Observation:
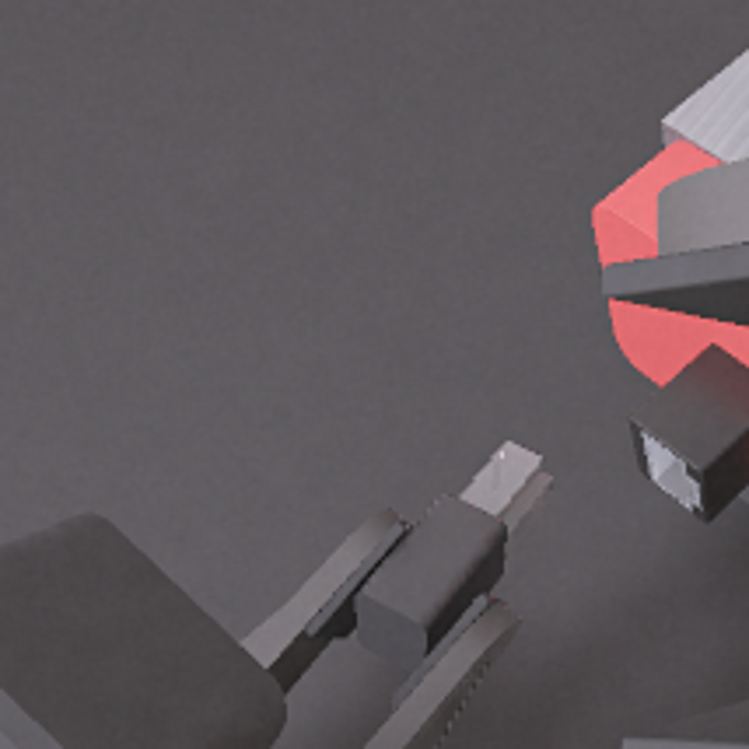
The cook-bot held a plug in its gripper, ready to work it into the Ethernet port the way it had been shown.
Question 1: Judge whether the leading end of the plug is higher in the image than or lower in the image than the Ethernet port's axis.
higher
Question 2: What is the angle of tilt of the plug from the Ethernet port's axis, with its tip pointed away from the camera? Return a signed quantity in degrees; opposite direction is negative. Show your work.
If it were straight, the plug would be seen about 75° from end-on
It's seen about 54° from end-on
Its tail end leans 75 - 54 = 21° closer to the camera, so its tip points farther from the camera
Answer: 21
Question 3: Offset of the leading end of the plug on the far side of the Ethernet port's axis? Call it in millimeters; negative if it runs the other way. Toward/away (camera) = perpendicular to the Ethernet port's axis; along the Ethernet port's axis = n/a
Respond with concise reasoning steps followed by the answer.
Tip at [523, 471], Ethernet port at [667, 472]
Gap along the axis ≈ 13.9 mm
Pushed straight in, it lands at [585, 417]
Its miss has a component of 24.5 px farther from the camera
Scale that way ≈ 2.02 px/mm
Offset = 24.5 / 2.02 = 12.1 mm
Answer: 12.1
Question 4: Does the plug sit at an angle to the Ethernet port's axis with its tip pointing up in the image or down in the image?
up
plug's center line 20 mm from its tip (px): [456, 555]
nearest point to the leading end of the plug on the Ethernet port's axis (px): [604, 530]
